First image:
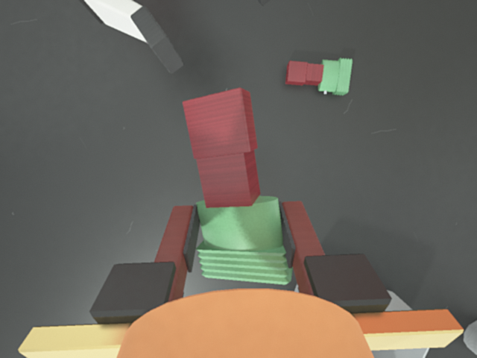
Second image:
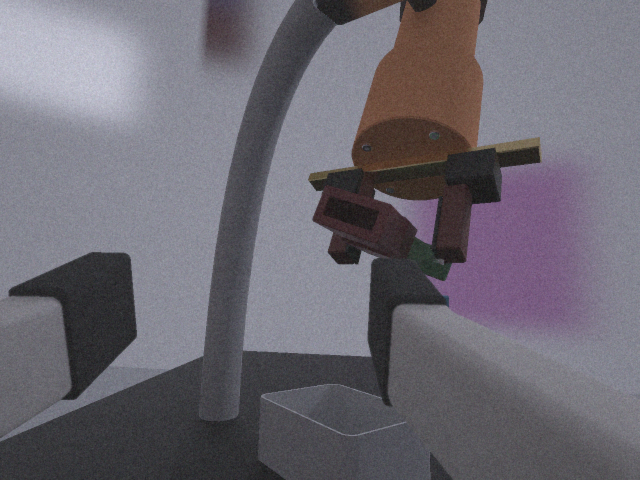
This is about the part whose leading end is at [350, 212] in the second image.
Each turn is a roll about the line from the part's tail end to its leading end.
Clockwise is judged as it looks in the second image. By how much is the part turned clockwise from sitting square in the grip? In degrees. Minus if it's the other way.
20
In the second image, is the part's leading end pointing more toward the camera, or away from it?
Toward
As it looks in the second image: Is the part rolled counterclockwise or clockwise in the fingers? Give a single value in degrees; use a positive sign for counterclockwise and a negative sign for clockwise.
-20
